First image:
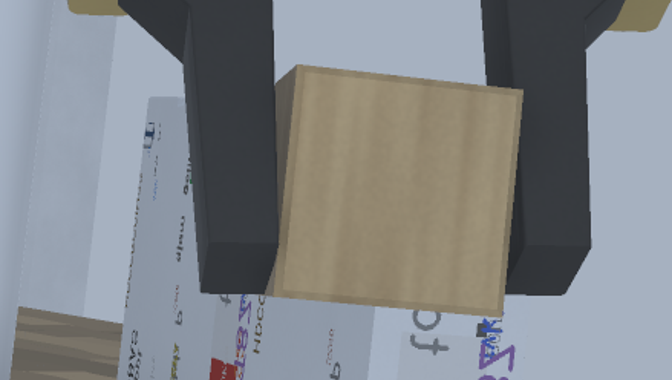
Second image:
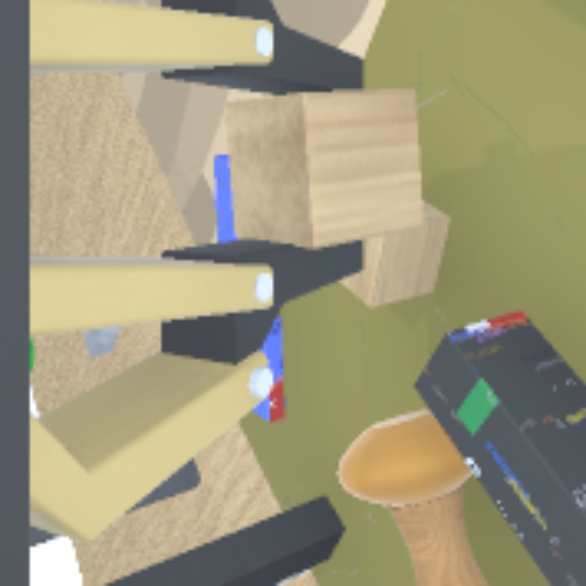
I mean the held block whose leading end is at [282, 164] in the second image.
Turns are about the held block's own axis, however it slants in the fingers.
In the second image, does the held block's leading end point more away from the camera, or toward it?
Away
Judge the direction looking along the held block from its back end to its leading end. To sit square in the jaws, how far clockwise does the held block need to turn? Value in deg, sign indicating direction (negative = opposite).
5
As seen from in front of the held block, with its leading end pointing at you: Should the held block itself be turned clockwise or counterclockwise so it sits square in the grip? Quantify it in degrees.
Counterclockwise, 5°
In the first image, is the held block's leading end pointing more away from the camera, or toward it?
Toward
